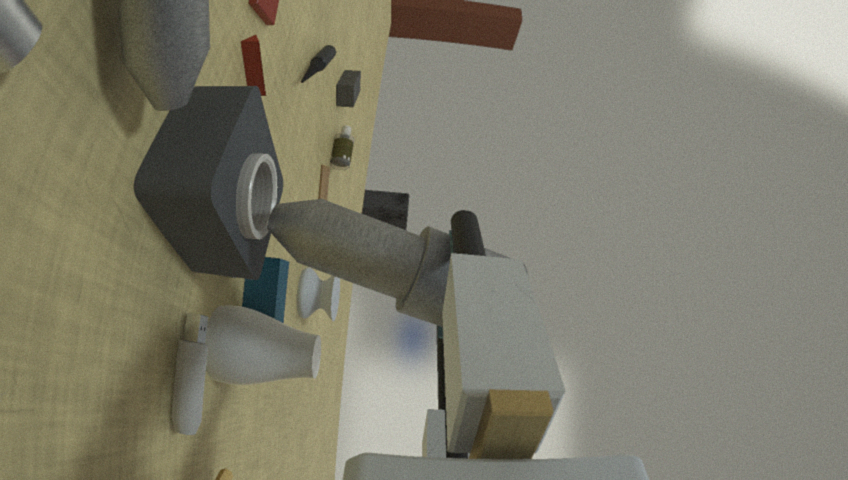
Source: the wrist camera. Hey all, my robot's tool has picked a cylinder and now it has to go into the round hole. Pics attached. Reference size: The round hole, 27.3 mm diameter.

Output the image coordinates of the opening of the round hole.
[264, 196]

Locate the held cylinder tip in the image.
[272, 216]

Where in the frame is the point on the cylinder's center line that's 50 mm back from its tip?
[389, 260]

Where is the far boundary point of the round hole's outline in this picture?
[274, 198]

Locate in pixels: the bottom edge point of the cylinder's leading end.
[267, 229]

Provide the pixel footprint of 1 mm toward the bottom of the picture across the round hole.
2.6

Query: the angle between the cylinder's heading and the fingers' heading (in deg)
90°

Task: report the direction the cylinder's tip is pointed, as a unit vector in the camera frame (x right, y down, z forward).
[-0.92, -0.35, -0.17]

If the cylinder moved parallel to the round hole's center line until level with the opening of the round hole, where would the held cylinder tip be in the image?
[265, 215]

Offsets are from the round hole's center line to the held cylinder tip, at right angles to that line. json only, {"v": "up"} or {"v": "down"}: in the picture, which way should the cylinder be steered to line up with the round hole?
{"v": "up"}

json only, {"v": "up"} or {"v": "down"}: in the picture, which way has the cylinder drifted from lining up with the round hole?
{"v": "down"}

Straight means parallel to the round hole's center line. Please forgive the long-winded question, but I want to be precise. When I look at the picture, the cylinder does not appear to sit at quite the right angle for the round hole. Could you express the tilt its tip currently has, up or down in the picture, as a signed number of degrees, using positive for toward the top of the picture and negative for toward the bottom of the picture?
+16°

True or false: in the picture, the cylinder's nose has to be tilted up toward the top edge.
False

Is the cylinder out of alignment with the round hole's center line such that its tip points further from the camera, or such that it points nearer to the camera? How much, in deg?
nearer, 7°

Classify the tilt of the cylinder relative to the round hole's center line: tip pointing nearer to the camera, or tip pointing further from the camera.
nearer

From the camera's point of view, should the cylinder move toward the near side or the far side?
Toward the near side.

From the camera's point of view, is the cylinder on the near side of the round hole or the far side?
The far side.
